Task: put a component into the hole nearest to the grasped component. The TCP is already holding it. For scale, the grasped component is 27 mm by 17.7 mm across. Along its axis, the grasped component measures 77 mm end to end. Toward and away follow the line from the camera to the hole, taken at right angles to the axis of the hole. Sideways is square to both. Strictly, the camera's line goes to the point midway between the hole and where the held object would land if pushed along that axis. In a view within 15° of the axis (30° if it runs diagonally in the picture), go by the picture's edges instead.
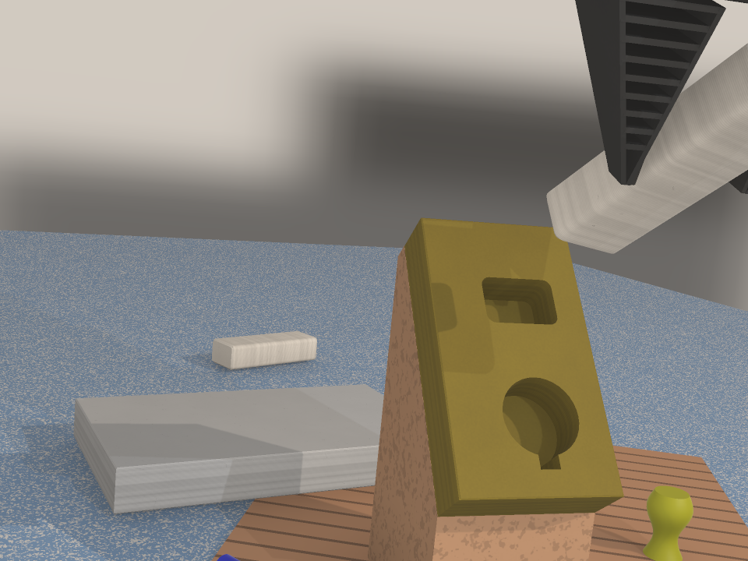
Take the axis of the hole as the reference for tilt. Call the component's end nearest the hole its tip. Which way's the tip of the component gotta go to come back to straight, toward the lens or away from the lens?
Away
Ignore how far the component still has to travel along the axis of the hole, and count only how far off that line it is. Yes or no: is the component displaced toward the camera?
No
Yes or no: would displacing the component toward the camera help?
Yes
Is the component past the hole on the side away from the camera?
Yes
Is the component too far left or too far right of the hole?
left
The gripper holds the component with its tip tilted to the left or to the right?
The tip is tilted to the left.
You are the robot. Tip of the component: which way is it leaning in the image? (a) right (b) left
b
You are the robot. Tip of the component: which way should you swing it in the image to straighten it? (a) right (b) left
a
